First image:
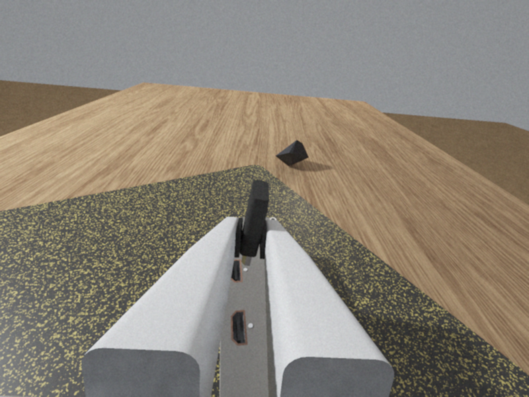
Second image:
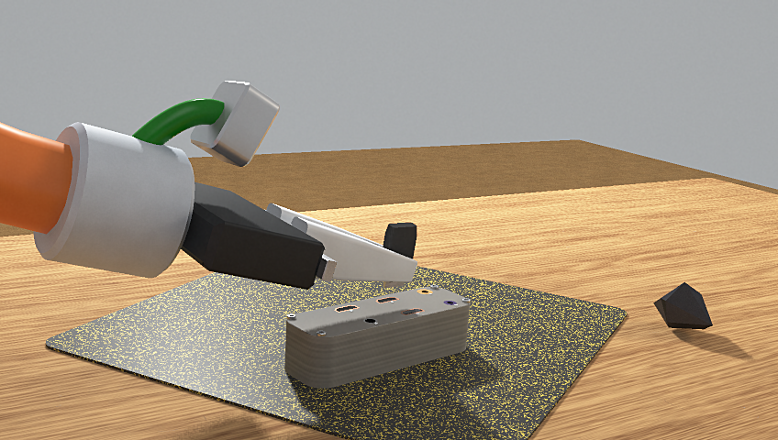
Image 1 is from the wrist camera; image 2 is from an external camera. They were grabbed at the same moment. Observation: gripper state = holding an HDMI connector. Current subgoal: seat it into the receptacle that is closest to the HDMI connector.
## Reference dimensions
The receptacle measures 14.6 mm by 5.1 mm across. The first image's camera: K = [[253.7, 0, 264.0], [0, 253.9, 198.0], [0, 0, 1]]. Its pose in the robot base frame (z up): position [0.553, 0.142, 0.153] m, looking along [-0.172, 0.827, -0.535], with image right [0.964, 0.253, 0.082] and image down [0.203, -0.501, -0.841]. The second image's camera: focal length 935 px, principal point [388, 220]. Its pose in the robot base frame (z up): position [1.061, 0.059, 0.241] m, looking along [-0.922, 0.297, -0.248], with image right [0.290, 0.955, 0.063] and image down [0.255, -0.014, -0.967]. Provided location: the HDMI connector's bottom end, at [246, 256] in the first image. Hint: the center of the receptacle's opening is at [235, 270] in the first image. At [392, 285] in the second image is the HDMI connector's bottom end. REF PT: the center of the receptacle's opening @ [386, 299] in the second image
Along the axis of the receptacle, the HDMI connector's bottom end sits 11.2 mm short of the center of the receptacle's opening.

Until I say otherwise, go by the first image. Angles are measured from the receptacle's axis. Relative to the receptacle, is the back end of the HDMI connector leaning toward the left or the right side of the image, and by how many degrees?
Toward the right side, 7 degrees
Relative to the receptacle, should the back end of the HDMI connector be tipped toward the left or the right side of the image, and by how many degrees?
Toward the left side, 7 degrees
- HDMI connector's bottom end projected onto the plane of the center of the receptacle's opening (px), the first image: [245, 270]
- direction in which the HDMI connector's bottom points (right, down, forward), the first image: [-0.20, 0.84, 0.50]
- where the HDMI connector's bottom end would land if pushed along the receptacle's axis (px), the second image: [391, 302]
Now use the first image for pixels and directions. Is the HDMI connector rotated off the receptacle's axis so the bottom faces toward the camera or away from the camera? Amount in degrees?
toward, 2°
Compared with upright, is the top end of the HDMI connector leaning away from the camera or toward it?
away
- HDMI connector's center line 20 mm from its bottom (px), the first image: [252, 226]
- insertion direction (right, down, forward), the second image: [-0.06, 0.97, 0.25]
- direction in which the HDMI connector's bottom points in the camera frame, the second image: [-0.15, 0.93, 0.32]
